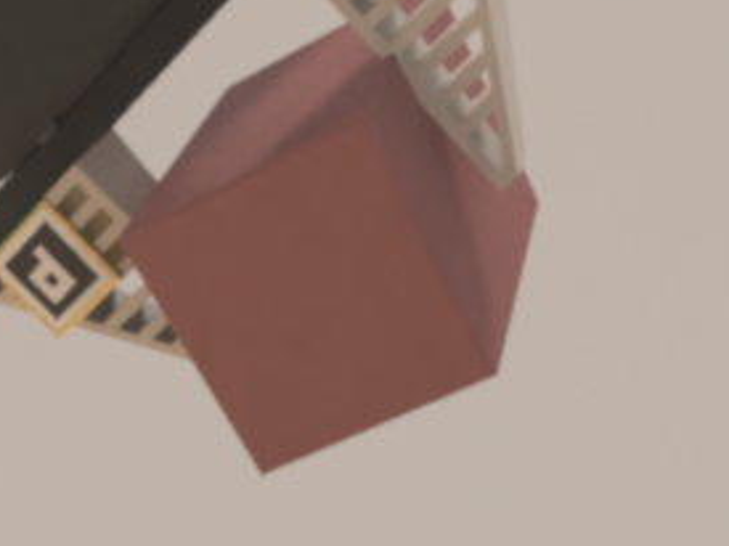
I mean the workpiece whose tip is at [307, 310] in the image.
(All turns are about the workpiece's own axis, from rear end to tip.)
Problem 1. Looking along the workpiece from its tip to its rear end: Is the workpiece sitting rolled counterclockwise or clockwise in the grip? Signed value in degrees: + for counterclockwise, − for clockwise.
-16
